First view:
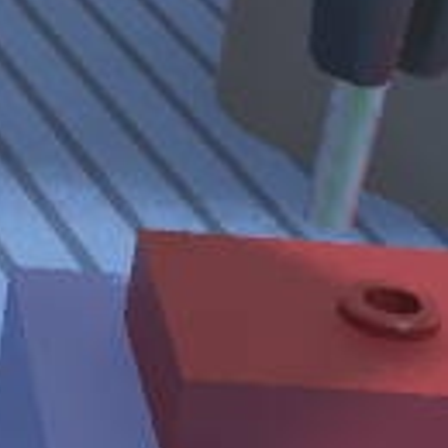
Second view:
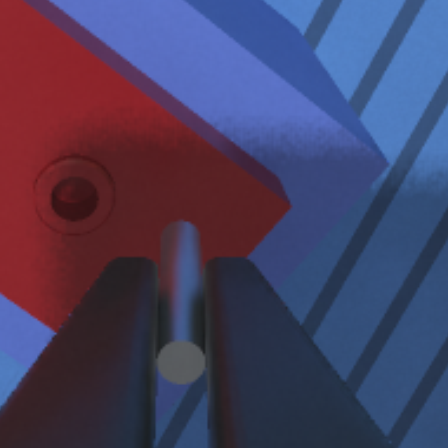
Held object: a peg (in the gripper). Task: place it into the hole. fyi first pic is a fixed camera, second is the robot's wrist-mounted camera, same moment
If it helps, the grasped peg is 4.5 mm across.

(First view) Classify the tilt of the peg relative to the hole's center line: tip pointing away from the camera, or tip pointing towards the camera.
Towards

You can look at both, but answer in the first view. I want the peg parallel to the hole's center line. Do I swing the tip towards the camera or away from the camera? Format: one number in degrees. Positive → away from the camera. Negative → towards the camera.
5

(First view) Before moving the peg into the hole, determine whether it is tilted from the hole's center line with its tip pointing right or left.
Left

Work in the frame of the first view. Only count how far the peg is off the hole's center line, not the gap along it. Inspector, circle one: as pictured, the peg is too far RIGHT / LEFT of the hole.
Left

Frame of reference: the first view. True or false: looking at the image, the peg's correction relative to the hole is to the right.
True

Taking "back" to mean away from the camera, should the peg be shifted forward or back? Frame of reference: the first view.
back

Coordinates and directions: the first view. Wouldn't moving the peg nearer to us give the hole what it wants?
No

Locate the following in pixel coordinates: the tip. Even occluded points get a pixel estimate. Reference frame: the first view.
(327, 220)

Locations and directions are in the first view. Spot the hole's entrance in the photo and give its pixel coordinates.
(392, 300)

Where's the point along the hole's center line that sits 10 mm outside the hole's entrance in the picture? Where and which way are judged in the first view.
(411, 203)

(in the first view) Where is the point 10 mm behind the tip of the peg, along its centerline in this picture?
(353, 115)

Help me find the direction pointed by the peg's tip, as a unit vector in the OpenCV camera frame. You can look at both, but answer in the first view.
[-0.22, 0.94, 0.27]

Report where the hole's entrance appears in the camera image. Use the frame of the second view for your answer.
(74, 198)

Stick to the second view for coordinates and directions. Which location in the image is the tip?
(180, 239)

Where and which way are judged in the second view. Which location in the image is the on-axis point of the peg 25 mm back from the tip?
(181, 345)

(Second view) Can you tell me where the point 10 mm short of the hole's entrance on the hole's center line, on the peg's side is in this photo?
(77, 233)

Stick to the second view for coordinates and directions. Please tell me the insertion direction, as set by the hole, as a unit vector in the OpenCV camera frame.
[-0.07, -0.29, 0.95]

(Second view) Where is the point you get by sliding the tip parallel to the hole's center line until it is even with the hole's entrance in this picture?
(171, 203)

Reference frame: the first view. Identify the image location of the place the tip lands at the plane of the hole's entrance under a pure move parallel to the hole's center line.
(307, 327)
